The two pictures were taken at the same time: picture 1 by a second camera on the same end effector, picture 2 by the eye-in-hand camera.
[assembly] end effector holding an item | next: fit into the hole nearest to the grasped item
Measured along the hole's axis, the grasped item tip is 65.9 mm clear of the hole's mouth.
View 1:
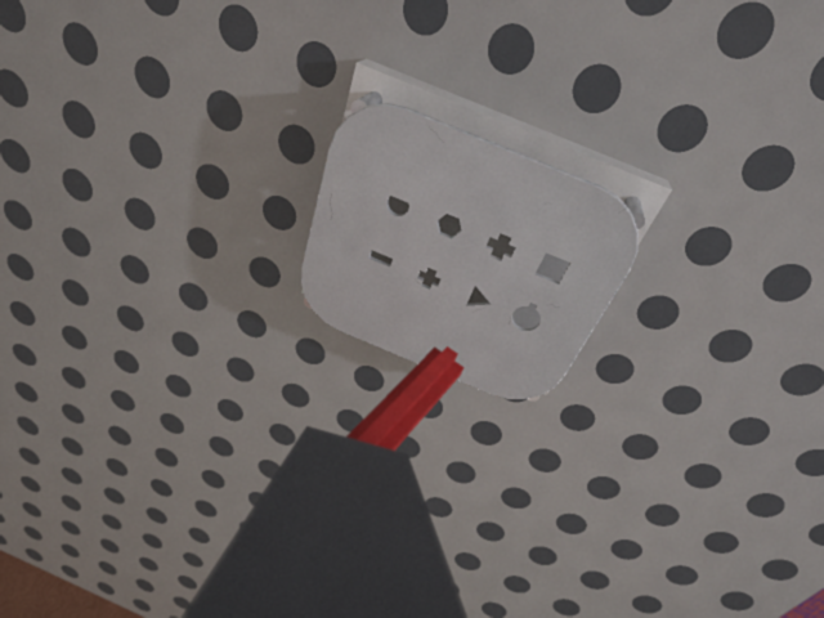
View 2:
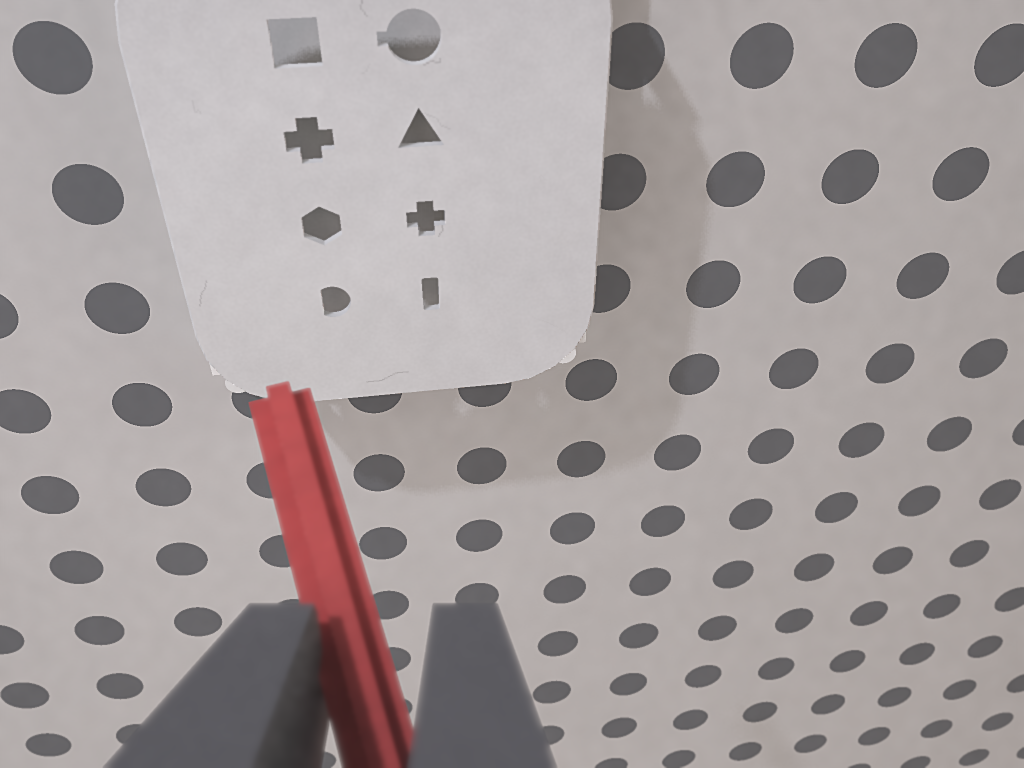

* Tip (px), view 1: (448, 360)
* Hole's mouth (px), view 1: (500, 247)
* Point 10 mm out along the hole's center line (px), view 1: (496, 261)
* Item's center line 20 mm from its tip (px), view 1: (388, 424)
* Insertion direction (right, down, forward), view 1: [0.24, -0.50, 0.83]
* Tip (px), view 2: (280, 400)
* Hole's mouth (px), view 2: (309, 140)
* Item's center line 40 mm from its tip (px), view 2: (371, 726)
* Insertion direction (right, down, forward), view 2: [-0.15, -0.61, 0.77]
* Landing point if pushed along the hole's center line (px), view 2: (298, 163)
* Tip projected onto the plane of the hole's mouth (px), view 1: (491, 235)

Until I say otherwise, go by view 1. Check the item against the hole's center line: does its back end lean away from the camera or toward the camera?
Away

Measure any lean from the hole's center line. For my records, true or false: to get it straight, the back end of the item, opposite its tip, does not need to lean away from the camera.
True

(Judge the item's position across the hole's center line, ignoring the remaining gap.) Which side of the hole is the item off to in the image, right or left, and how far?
Left, 3.7 mm

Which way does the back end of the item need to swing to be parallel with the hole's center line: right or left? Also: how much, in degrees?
Right, 18°

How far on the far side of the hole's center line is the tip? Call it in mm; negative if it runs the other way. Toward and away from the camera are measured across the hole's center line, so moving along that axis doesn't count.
-2.9

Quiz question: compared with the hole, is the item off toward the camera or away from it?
Toward it

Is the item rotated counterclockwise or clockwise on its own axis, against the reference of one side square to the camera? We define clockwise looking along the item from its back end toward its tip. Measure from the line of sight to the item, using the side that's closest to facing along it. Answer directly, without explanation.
Counterclockwise
